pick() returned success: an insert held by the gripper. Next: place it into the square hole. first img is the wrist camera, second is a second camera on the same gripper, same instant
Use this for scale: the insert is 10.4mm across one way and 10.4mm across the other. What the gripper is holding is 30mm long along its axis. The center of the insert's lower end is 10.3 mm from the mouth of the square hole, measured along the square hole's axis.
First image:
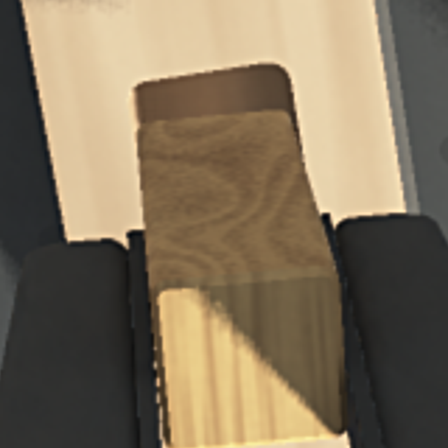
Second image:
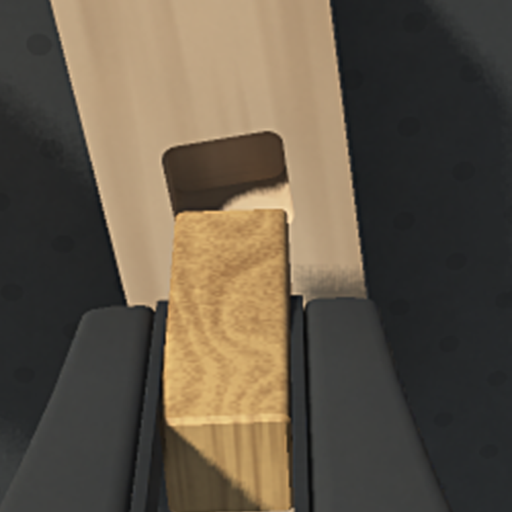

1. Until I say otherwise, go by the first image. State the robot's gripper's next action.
Swing the insert's tail end 6 degrees left and 4 degrees up in the image, pivoting on its tip. Twist it 5 degrees counterclockwise, as seen from its tail end. Then guide it straight in.
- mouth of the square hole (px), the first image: [219, 151]
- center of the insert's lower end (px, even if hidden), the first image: [218, 187]
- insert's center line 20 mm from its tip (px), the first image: [238, 295]
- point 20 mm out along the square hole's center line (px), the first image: [206, 227]
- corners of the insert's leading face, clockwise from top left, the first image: [141, 126], [283, 113], [293, 246], [153, 259]
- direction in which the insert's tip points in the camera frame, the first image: [-0.03, -0.32, 0.95]
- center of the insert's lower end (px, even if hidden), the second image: [234, 254]
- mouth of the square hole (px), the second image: [229, 188]
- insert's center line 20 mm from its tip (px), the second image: [230, 388]
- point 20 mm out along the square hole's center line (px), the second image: [247, 321]
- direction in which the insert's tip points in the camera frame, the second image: [-0.01, -0.63, 0.78]
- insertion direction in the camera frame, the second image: [-0.11, -0.68, 0.72]
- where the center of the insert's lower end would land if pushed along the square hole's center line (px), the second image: [225, 188]
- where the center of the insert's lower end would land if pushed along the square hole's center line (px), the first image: [223, 150]
